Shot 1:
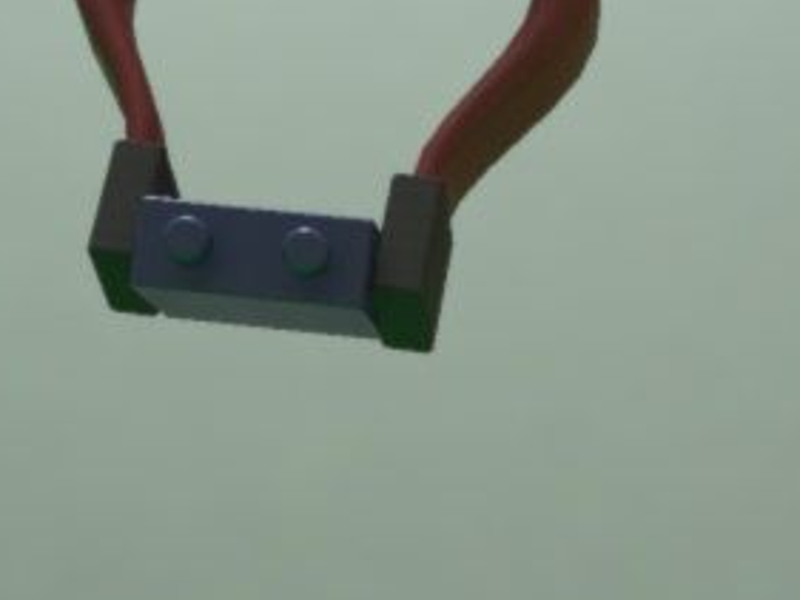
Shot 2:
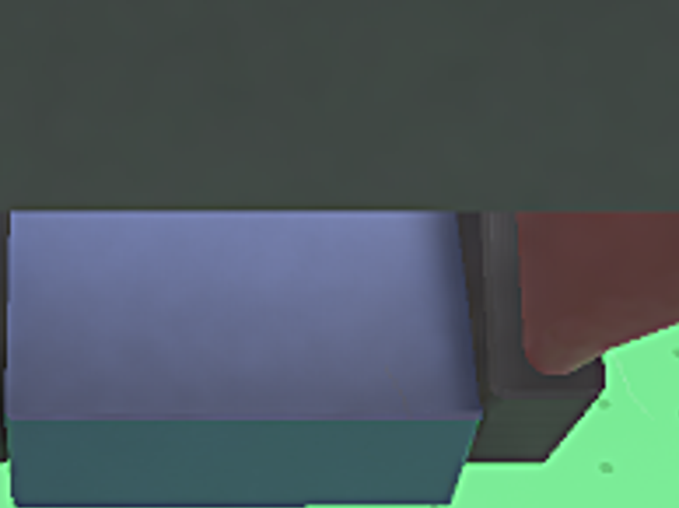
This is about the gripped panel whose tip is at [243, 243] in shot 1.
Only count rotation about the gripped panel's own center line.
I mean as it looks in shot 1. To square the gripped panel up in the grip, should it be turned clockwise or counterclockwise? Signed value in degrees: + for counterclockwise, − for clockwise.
-1.7

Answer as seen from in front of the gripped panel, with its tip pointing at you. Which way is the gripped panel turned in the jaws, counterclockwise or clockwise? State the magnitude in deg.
1.7° counterclockwise

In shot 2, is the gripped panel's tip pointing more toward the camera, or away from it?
Away
